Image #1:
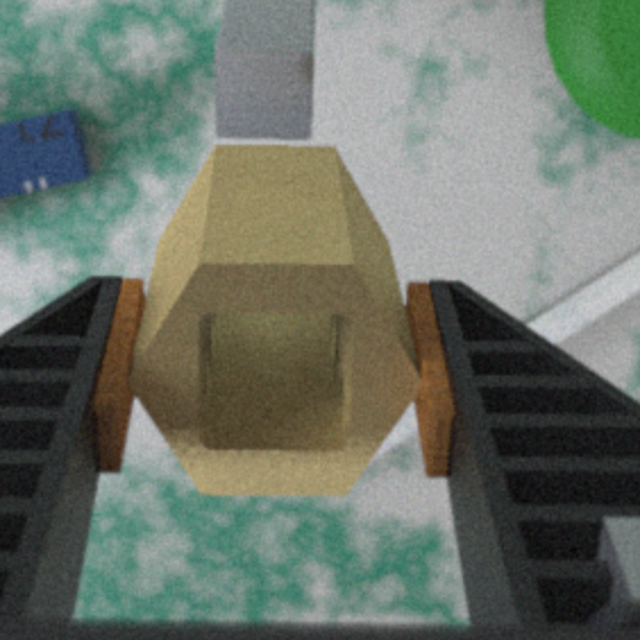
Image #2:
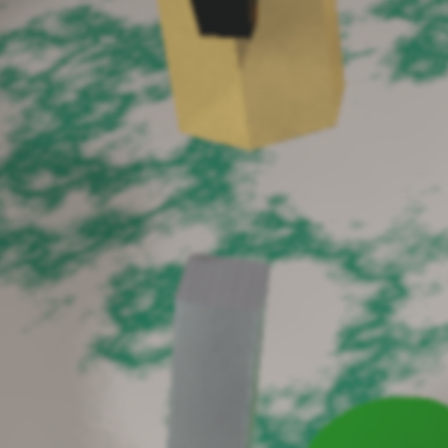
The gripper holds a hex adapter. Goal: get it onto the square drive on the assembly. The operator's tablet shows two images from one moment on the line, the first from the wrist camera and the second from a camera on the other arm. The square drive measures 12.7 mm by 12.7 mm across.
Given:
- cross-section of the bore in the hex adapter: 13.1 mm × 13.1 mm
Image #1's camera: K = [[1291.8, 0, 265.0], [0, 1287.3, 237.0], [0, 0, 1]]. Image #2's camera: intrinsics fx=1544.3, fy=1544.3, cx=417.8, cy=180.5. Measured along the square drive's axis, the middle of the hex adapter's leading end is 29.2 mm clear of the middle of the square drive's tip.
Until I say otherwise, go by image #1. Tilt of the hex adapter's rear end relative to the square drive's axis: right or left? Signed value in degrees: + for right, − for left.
1
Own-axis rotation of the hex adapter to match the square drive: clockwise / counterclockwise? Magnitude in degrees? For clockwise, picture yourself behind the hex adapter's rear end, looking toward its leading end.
0°
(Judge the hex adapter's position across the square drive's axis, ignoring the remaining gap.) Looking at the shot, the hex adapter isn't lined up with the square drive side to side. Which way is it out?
Right
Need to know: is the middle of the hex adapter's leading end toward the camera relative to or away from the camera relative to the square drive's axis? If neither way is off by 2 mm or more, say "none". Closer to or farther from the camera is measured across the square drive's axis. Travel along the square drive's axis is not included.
Away
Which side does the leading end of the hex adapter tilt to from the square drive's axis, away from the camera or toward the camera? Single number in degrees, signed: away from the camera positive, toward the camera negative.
12
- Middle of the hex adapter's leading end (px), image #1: (273, 239)
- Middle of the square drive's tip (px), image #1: (263, 95)
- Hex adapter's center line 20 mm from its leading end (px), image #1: (274, 311)
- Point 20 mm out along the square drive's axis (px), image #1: (256, 171)
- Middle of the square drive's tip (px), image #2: (223, 281)
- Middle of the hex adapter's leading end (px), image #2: (264, 109)
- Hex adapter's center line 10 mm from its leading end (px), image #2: (255, 45)
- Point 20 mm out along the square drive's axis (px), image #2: (233, 169)
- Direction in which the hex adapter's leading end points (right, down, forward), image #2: [0.07, 0.87, 0.48]
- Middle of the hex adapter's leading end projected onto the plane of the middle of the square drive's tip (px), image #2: (249, 275)
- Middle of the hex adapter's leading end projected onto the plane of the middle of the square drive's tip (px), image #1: (282, 120)
